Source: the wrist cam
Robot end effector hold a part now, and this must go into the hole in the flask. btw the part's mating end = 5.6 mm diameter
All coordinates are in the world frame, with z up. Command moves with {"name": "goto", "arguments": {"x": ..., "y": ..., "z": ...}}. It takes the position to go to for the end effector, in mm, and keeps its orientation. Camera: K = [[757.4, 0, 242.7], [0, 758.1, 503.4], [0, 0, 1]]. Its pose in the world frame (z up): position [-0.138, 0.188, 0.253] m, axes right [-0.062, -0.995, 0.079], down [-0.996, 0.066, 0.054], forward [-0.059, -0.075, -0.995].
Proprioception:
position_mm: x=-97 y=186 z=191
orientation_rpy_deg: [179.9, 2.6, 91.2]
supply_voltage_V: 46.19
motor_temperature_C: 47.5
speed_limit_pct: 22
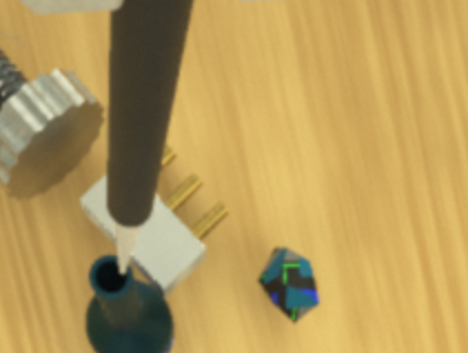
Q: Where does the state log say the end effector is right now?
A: x=-97 y=186 z=191

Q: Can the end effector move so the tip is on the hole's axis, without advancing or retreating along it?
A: {"name": "goto", "arguments": {"x": -95, "y": 189, "z": 191}}

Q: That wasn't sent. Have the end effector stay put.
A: {"name": "goto", "arguments": {"x": -97, "y": 186, "z": 191}}
